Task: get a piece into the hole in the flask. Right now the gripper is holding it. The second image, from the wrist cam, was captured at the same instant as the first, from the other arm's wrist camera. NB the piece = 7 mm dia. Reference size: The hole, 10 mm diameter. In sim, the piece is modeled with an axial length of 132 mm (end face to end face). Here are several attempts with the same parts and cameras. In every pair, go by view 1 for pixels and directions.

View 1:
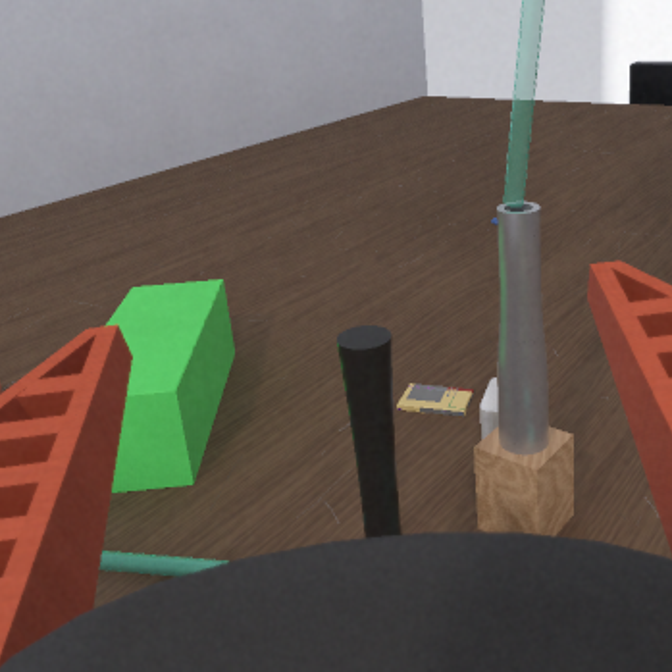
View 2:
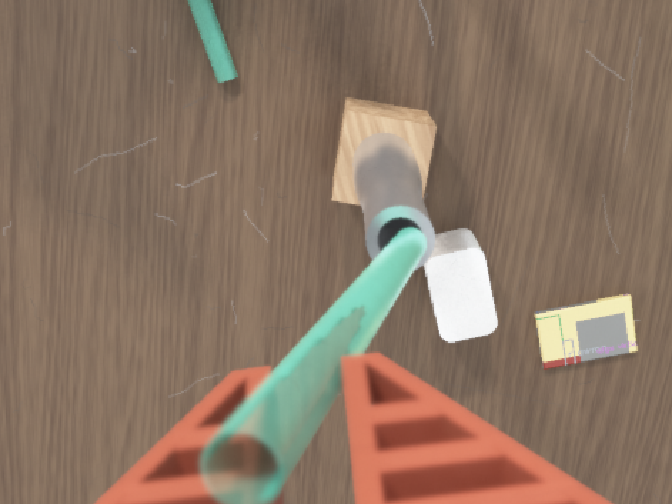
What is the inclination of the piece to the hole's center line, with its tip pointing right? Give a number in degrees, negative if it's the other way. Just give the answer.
-6.4
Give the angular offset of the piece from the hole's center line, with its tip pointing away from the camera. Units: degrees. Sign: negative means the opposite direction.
9.8
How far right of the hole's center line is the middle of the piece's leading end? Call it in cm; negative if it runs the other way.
-0.17
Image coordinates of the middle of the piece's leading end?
[513, 202]

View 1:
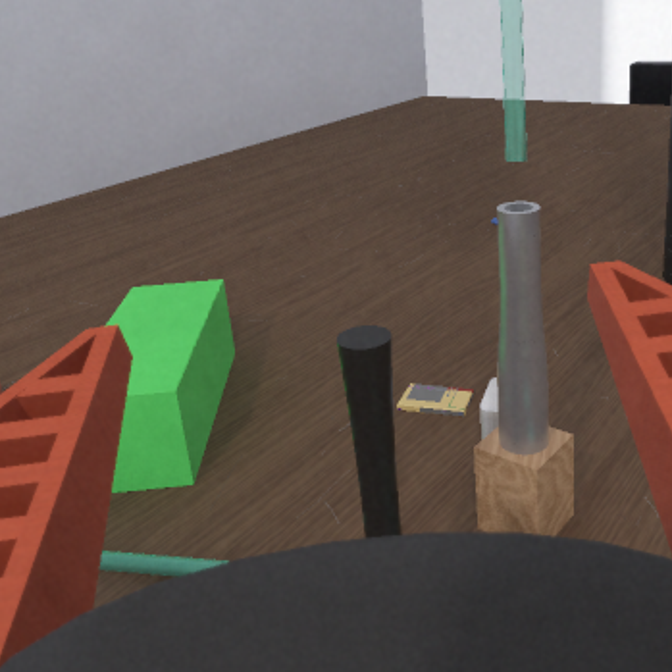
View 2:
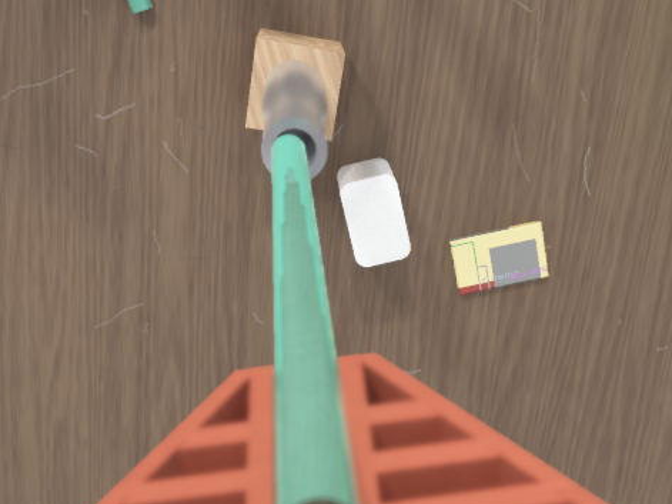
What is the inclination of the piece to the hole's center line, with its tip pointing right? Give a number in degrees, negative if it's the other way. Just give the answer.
0.6
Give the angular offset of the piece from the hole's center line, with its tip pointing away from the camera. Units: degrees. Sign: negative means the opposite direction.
-2.5
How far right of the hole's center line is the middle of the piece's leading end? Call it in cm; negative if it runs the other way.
-0.03
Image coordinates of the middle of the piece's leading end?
[516, 160]

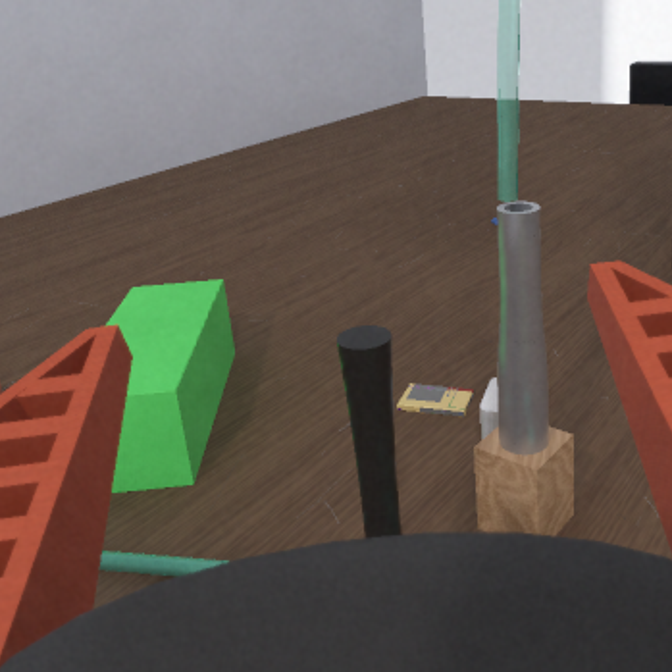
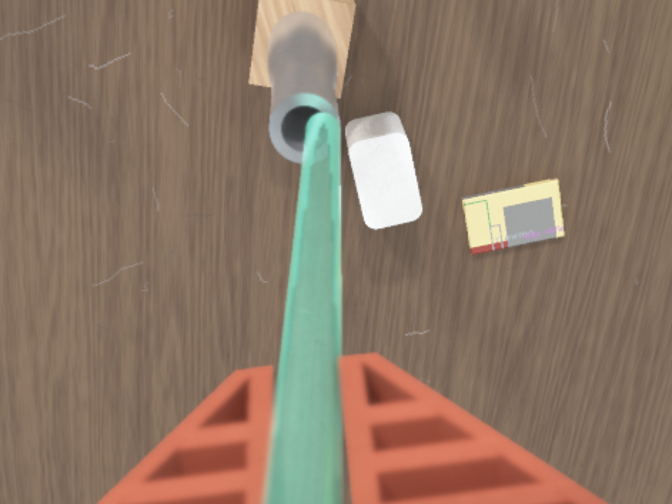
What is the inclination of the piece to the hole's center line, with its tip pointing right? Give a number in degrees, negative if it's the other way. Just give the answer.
-2.1
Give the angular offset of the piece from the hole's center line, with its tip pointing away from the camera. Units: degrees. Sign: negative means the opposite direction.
1.2
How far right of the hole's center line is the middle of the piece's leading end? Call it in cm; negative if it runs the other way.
-0.37
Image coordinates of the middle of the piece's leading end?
[507, 198]

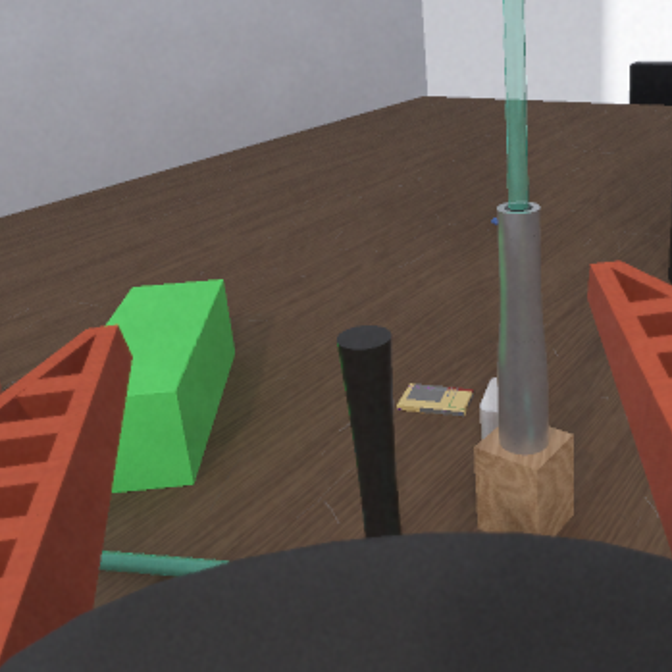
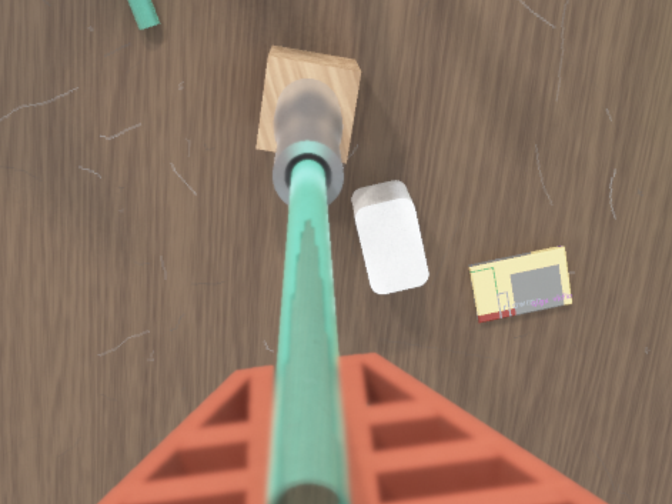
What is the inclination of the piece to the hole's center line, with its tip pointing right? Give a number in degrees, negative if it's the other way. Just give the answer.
0.0
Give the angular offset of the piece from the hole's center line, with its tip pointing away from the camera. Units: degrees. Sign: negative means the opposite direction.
0.0
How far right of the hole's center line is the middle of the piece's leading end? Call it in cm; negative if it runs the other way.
0.00
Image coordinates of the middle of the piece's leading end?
[518, 207]
